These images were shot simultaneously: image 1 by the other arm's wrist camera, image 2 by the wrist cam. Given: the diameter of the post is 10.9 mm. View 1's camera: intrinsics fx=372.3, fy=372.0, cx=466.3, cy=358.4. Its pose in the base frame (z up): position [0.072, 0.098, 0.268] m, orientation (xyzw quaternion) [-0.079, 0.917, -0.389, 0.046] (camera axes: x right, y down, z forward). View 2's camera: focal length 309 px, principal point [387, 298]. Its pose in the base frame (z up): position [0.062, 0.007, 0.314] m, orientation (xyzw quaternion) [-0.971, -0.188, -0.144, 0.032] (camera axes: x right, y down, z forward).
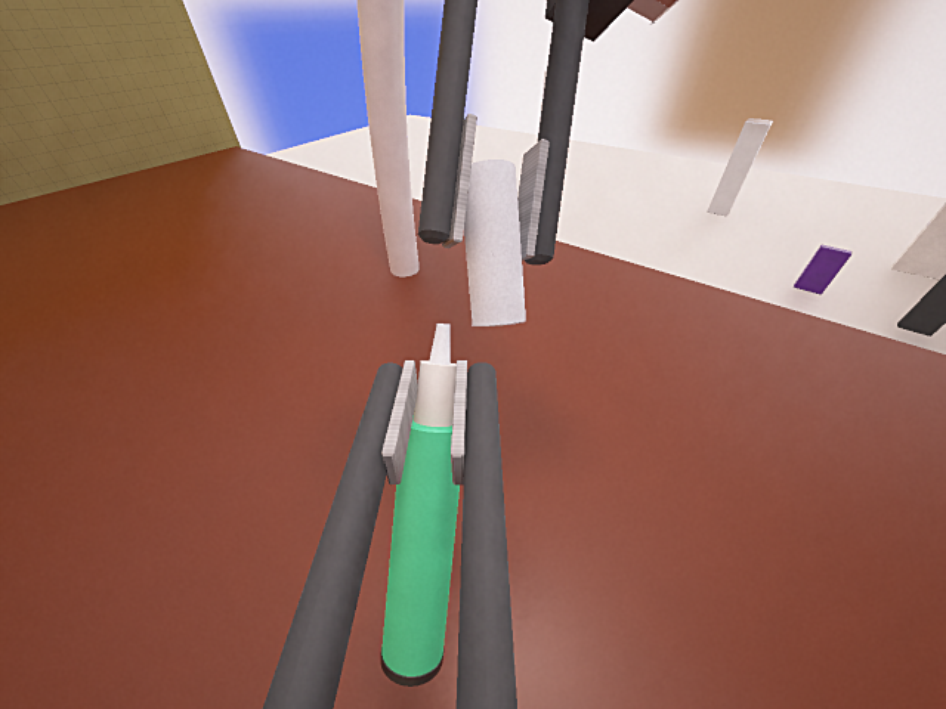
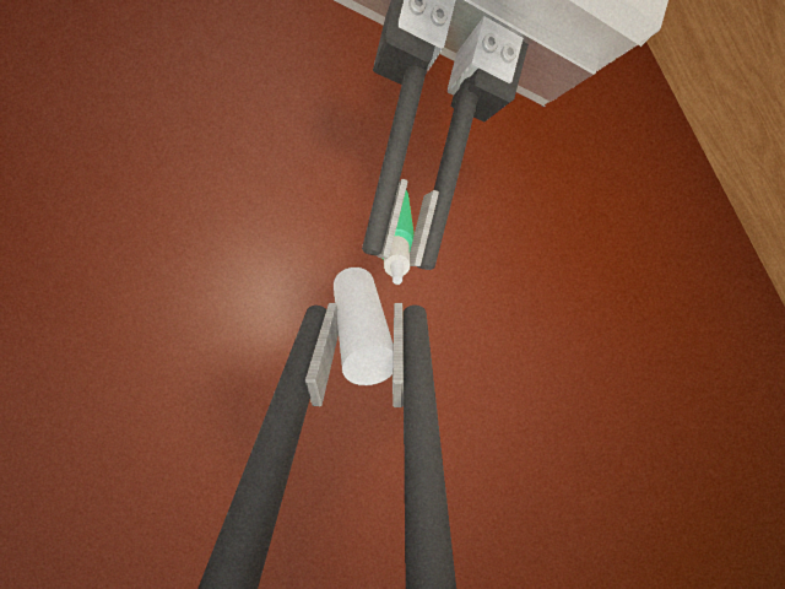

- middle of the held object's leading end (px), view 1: [499, 323]
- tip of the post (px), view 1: [443, 323]
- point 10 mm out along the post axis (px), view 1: [447, 284]
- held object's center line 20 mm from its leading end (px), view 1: [493, 247]
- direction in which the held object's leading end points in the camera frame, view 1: [0.09, 0.98, 0.15]
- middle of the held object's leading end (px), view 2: [353, 284]
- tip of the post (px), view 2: [397, 280]
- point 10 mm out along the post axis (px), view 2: [398, 296]
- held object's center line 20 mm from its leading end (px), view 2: [361, 319]
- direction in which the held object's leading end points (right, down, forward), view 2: [-0.20, -0.57, 0.80]
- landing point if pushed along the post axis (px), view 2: [354, 282]
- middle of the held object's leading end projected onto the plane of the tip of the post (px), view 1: [498, 329]
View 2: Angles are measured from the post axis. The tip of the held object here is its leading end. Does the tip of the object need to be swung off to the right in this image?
Yes.
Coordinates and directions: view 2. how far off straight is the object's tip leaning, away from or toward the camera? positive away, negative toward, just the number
+2°
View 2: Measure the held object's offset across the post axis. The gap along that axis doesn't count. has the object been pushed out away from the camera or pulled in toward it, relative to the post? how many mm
pushed out away from the camera, 2.1 mm
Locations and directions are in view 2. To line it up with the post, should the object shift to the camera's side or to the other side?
the camera's side
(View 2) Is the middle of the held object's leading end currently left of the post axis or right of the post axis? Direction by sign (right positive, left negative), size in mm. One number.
-15.5
